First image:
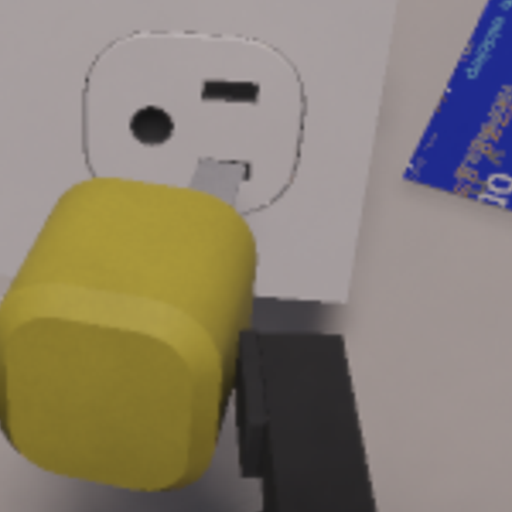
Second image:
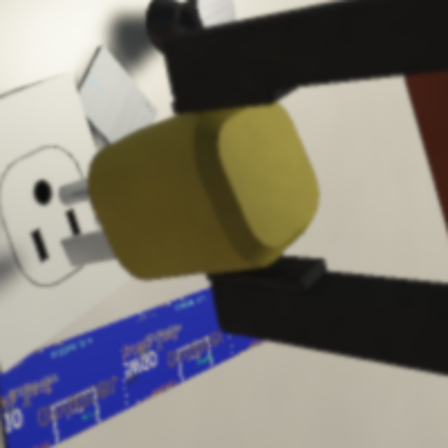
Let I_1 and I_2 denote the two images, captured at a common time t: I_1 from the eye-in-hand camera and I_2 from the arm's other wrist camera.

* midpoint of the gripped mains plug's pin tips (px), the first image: [183, 199]
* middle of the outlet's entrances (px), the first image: [191, 129]
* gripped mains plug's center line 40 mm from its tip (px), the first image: [111, 373]
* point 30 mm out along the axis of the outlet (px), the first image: [175, 243]
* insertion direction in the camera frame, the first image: [0.12, -0.65, 0.75]
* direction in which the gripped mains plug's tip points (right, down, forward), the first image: [0.26, -0.63, 0.73]
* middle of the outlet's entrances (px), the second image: [50, 215]
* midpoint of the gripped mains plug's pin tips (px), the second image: [75, 220]
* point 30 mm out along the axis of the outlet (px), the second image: [155, 207]
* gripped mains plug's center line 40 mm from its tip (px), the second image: [236, 178]
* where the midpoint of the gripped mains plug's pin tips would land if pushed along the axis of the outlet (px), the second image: [38, 222]
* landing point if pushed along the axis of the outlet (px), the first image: [190, 156]

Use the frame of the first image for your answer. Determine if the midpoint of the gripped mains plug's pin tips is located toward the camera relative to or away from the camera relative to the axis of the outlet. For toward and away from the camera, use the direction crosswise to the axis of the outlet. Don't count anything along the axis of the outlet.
away

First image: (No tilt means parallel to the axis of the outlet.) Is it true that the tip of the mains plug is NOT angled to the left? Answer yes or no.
yes

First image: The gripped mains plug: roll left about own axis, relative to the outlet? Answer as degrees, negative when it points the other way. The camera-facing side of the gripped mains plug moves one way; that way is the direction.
0
